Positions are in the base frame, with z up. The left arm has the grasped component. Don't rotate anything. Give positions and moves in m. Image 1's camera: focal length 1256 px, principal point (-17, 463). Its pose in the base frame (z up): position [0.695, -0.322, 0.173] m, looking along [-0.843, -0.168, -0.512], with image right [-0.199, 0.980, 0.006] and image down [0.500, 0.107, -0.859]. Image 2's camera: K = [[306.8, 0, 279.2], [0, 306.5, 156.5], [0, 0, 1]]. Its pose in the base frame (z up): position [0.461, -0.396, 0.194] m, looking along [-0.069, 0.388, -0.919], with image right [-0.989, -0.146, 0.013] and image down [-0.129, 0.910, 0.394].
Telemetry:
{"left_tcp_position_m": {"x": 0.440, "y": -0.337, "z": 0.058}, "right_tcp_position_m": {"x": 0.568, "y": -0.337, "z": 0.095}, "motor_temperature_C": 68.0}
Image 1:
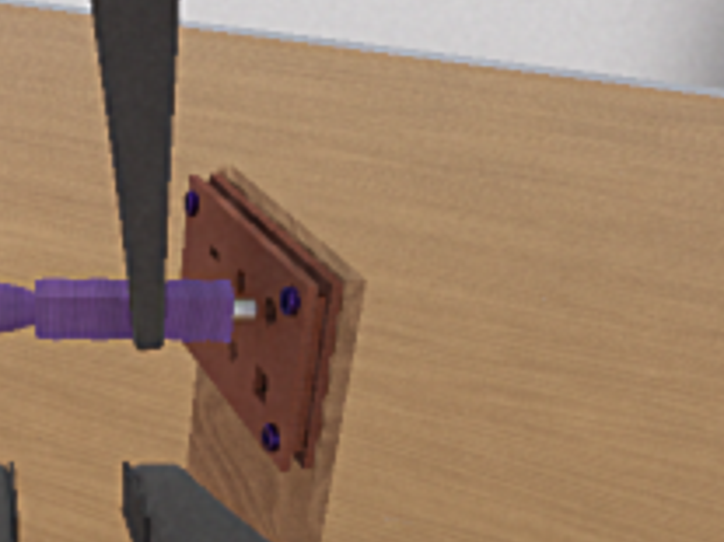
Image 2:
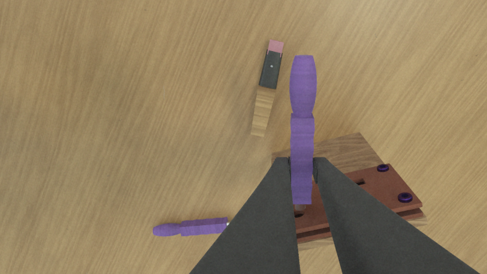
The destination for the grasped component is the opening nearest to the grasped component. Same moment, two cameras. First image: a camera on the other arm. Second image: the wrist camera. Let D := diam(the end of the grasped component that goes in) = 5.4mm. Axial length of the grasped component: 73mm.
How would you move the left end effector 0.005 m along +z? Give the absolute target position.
{"x": 0.440, "y": -0.337, "z": 0.063}
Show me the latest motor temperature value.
68.0 C
